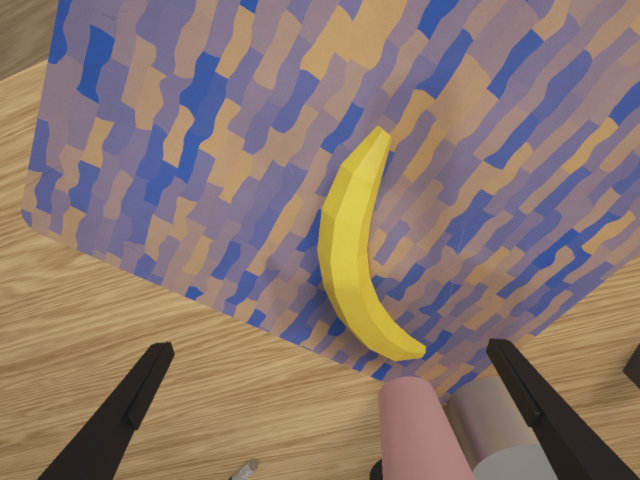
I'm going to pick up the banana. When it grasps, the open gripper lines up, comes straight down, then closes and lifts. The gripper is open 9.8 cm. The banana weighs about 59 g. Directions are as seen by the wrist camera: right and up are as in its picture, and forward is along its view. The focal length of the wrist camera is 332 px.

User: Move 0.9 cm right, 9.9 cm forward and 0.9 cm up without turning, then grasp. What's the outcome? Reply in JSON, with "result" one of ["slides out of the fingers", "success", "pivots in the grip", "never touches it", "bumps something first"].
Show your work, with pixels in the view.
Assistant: Open fingertips: (260, 280) and (420, 278)
Their height above the table: 0.4 cm
Way in: clear.
The fingers overlap it by 2.0 cm from their tips.
Width at the pads: 3.0 cm
Once gripped, the pads press on it about 10° from head-on.
Weight: about 59 g
Center of mass: (361, 277), 1.3 cm horizontally from the middle of where it's gripped
The pads can hold that.
Answer: {"result": "success"}
